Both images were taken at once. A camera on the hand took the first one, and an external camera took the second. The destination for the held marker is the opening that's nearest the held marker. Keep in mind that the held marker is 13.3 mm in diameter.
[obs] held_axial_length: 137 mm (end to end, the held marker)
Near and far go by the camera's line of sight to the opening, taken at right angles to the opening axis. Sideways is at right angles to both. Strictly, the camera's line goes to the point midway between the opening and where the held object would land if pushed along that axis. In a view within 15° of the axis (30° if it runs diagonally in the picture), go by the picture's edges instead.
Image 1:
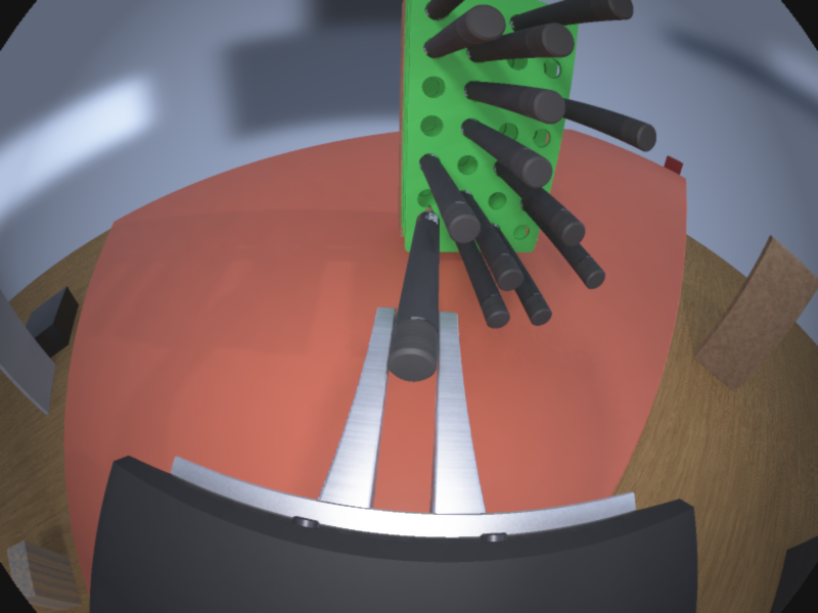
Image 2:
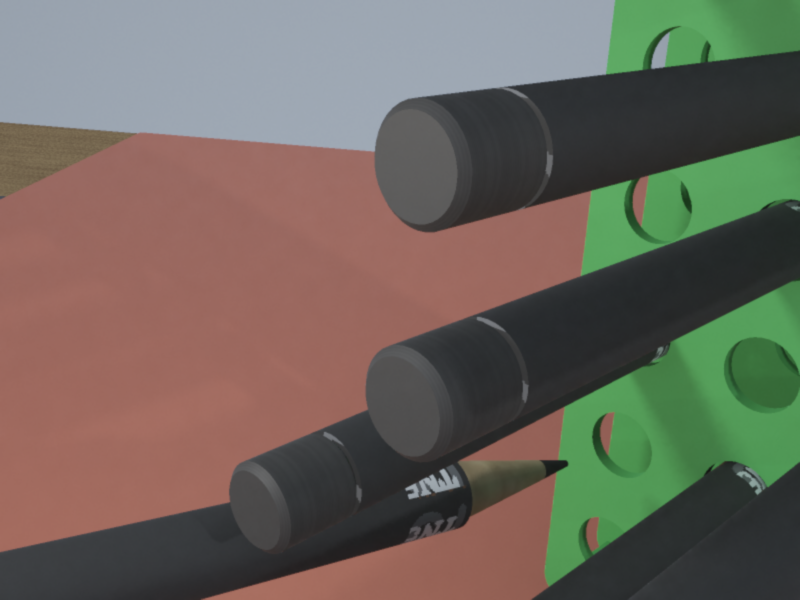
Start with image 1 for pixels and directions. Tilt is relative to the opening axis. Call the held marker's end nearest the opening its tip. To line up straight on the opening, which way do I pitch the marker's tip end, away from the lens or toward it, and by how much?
Toward the lens, 9°
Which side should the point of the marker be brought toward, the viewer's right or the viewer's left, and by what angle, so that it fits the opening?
The viewer's left, 7°
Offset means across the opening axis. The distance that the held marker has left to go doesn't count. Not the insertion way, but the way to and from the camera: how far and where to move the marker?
2.5 mm farther from the camera
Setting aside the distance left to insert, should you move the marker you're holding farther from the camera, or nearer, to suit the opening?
Farther
